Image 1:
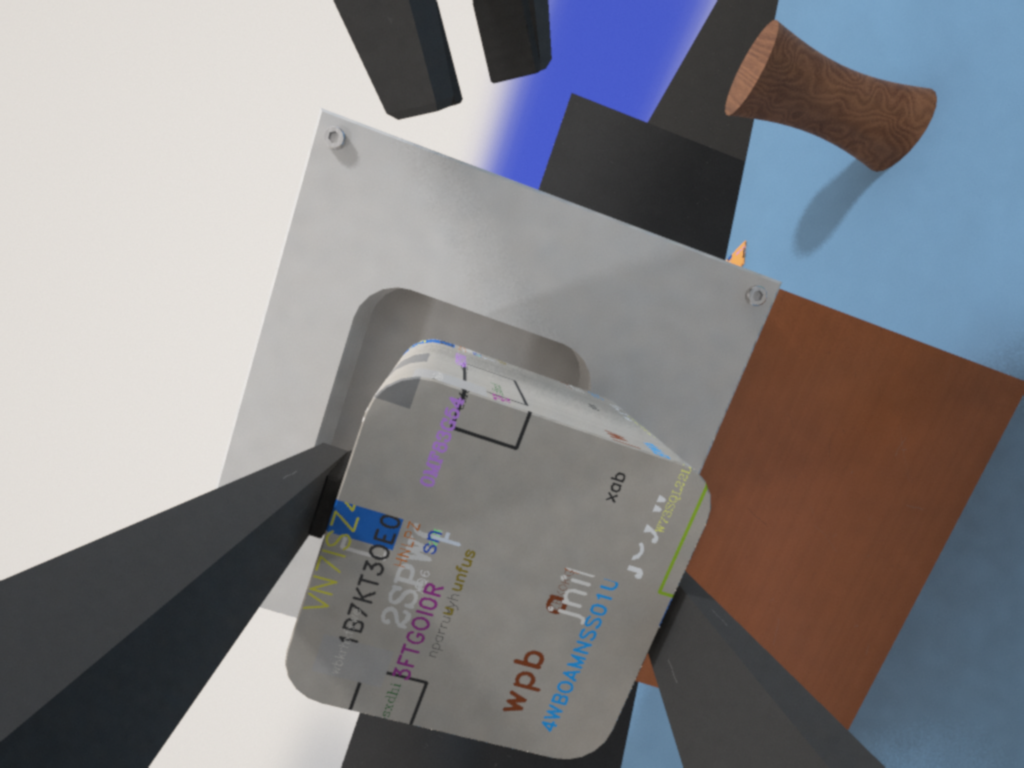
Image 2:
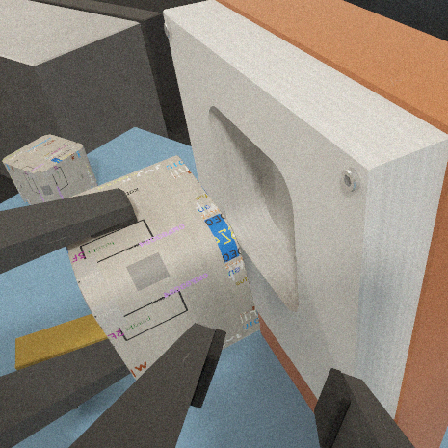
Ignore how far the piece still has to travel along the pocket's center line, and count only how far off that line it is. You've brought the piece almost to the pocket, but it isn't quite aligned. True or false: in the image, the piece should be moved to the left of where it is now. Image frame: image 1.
True
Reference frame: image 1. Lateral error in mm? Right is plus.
11.4 mm
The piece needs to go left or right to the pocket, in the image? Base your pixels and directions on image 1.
Left
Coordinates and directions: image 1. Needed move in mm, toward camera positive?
5.4 mm
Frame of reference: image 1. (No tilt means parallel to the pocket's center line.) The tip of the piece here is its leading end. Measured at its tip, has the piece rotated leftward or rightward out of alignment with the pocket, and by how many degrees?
Leftward, 4°
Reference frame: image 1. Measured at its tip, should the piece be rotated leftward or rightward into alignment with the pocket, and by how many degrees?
Rightward, 4°
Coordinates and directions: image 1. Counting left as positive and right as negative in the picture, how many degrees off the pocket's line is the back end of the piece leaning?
-4°
